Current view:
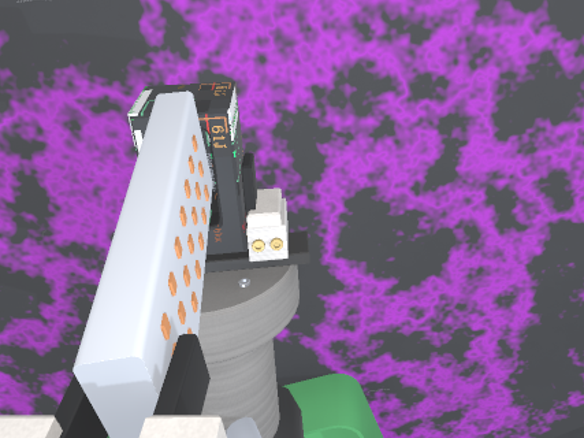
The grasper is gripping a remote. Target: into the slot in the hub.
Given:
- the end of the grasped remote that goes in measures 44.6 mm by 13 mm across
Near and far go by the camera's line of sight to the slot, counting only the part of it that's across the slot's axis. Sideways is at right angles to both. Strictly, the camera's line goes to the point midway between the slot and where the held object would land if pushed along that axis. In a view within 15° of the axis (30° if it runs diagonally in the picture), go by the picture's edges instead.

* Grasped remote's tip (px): (186, 143)
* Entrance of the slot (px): (196, 182)
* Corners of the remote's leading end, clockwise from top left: (154, 94), (192, 90), (213, 186), (180, 190)
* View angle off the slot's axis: 33 degrees
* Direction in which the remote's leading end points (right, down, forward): [-0.16, -0.54, 0.83]
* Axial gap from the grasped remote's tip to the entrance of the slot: 3.9 mm
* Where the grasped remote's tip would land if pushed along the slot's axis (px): (187, 138)

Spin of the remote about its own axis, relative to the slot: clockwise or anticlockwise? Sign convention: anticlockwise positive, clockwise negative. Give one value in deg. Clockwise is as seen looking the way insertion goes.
2

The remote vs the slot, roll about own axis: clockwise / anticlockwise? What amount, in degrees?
Anticlockwise, 2 degrees

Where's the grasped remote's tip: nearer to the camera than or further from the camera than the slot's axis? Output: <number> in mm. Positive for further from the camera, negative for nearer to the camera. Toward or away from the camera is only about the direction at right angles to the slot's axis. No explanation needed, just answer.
-18.1

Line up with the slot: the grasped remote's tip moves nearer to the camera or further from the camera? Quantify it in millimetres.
Further, 18.1 mm

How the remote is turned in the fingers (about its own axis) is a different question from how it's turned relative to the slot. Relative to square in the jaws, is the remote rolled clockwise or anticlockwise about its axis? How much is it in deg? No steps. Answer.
0 degrees

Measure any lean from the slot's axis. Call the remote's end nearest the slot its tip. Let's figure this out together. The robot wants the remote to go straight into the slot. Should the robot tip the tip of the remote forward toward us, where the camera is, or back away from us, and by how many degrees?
Back away from us, 6 degrees.

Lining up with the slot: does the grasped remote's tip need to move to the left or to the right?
Right

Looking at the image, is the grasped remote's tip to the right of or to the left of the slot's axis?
Left

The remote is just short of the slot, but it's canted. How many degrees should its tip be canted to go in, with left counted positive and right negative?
-5°

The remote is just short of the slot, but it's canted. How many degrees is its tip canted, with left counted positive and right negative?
+5°
